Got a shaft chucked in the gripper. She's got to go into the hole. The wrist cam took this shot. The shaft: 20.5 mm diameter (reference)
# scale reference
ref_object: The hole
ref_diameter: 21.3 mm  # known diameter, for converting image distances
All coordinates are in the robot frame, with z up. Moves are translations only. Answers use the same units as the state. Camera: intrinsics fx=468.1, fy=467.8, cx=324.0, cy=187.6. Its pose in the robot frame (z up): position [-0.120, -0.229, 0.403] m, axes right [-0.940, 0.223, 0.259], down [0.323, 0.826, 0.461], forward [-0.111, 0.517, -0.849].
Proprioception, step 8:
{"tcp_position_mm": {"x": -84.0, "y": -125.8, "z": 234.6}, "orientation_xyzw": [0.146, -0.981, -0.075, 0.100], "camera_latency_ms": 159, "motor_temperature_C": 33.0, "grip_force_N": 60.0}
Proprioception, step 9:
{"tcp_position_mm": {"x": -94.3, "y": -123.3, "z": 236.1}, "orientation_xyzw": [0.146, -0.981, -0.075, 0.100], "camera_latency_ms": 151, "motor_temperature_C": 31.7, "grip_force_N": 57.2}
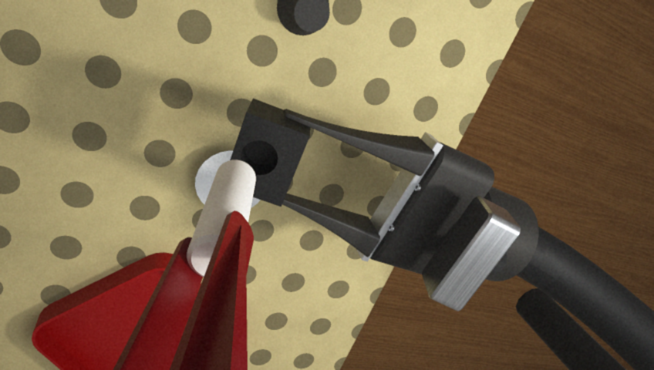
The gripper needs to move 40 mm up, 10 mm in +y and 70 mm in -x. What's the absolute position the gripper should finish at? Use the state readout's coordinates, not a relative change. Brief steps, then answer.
Now at {"x": -94.3, "y": -123.3, "z": 236.1}
Move by {"x": -70.0, "y": 10.0, "z": 40.0}
x: -94.3 - 70.0 = -164.3
y: -123.3 + 10.0 = -113.3
z: 236.1 + 40.0 = 276.1
Answer: {"x": -164.3, "y": -113.3, "z": 276.1}
